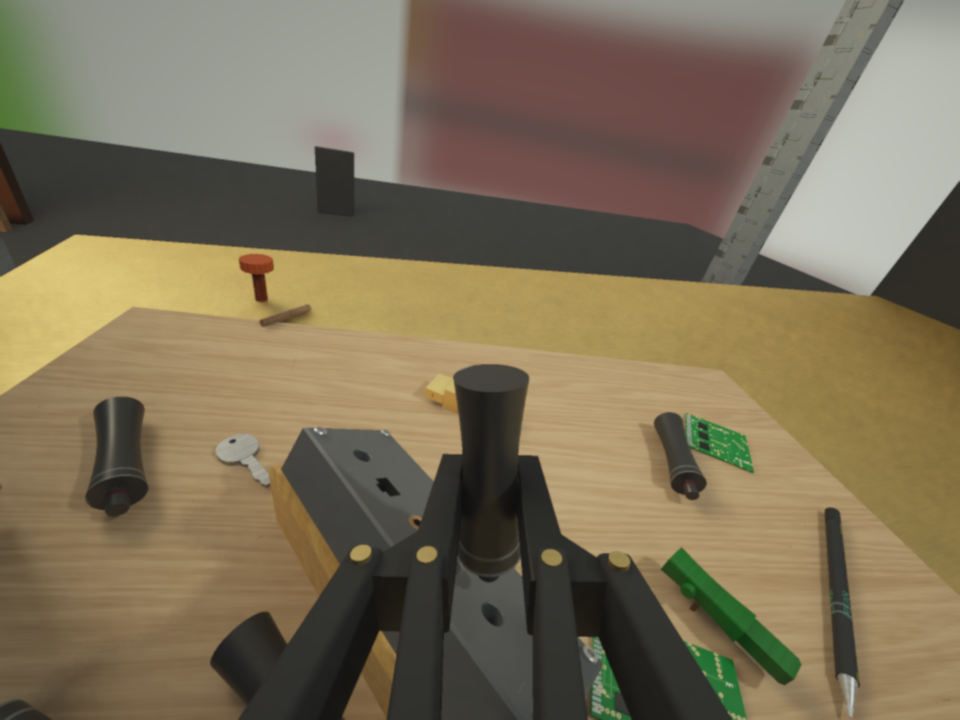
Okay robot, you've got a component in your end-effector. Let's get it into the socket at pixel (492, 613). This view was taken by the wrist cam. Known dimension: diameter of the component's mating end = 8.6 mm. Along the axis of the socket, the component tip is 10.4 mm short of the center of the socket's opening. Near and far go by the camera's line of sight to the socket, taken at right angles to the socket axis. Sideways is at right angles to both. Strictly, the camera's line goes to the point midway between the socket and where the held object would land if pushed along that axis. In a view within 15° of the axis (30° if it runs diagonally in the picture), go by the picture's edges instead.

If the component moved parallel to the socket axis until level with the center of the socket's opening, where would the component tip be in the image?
(474, 594)
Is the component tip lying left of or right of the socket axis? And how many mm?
8.9 mm left
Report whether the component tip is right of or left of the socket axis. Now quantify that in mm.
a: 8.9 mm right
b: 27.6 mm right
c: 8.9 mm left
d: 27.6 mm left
c
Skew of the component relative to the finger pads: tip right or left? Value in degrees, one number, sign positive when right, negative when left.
0
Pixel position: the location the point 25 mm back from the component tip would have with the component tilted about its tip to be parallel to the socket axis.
(524, 517)
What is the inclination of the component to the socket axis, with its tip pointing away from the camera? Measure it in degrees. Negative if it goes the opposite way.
23
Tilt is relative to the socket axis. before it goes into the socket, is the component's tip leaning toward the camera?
no
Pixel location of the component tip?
(488, 572)
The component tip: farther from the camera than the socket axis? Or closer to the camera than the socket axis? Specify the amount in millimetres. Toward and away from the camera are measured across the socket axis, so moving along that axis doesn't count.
0.8 mm farther
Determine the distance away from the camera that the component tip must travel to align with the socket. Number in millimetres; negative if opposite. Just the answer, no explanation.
-0.8
